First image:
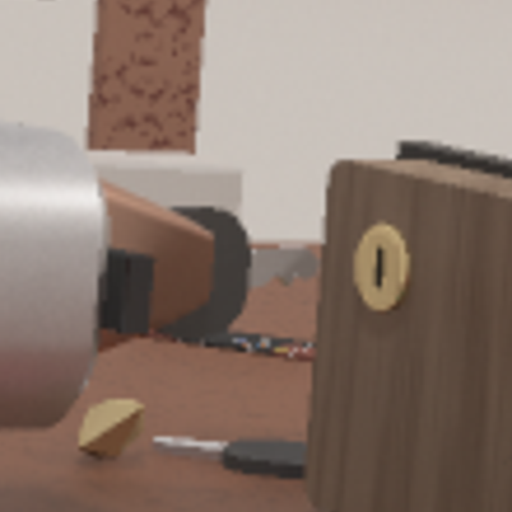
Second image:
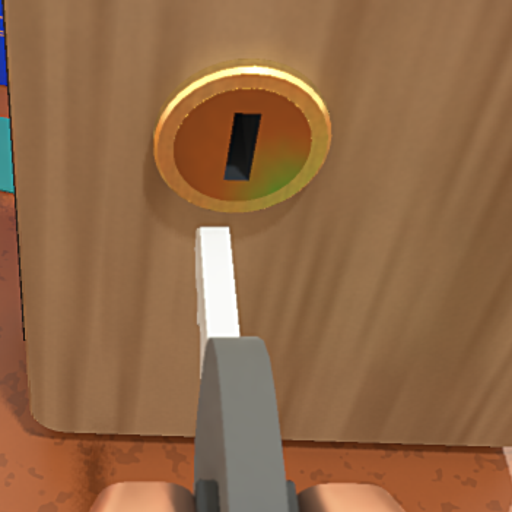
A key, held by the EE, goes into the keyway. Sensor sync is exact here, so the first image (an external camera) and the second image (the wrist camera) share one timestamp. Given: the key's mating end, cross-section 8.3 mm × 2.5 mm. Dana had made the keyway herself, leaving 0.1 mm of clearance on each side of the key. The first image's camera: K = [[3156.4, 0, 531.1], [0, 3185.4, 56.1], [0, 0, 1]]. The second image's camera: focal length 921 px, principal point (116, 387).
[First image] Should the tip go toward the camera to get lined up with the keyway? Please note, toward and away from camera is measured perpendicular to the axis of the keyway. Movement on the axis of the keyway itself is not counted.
yes
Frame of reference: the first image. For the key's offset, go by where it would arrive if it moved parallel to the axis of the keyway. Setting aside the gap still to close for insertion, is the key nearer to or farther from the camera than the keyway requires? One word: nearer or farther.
farther
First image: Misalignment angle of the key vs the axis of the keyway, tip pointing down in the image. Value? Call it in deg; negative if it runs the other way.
0
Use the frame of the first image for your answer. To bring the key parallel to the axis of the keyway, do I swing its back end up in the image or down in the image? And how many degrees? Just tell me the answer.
0°
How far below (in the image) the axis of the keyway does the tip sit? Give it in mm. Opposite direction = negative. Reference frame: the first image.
-0.5
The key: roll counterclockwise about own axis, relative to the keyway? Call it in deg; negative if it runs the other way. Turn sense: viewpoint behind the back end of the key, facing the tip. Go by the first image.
2
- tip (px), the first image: (316, 267)
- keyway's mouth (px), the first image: (379, 267)
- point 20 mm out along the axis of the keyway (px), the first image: (302, 269)
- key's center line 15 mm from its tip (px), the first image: (257, 269)
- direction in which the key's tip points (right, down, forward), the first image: [0.77, 0.01, 0.64]
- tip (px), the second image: (209, 238)
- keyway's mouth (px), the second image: (241, 147)
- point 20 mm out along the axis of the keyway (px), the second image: (257, 287)
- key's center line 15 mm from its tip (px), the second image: (218, 361)
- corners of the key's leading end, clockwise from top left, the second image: (196, 228), (223, 228), (221, 248), (195, 248)
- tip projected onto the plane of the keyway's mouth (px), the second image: (203, 148)
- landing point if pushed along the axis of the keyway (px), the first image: (368, 265)
